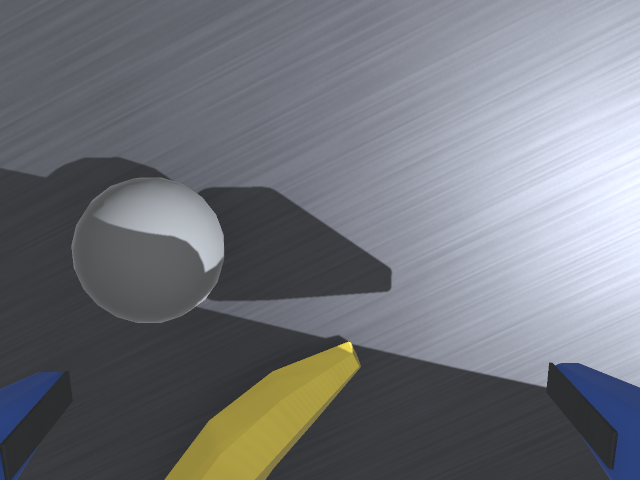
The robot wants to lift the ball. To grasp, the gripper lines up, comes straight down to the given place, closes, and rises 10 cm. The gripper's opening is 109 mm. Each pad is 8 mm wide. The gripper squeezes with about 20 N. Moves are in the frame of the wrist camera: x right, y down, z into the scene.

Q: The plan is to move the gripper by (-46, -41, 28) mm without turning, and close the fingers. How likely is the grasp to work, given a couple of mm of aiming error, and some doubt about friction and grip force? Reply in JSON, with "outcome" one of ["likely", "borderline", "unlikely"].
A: {"outcome": "likely"}
